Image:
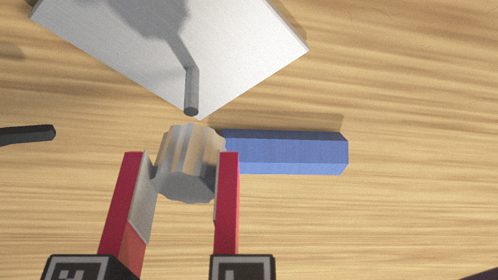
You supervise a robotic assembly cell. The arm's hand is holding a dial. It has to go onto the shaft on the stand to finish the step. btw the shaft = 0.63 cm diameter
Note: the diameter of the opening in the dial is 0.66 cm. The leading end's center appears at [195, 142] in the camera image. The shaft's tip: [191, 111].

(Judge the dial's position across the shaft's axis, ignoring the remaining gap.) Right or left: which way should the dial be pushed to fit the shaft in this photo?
It should be pushed to the left.
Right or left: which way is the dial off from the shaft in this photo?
It's off to the right.
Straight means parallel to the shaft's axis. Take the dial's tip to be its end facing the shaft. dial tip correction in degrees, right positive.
-9.5
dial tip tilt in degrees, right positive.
9.5
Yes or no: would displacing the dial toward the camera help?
Yes
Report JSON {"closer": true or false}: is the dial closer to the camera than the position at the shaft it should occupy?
{"closer": false}
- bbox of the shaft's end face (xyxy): [183, 106, 198, 116]
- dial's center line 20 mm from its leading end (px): [185, 186]
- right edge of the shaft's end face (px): [198, 112]
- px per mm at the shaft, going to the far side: 1.5
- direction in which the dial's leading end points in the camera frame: [0.09, -0.81, 0.58]
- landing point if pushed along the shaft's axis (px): [196, 118]
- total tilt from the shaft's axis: 9.6°
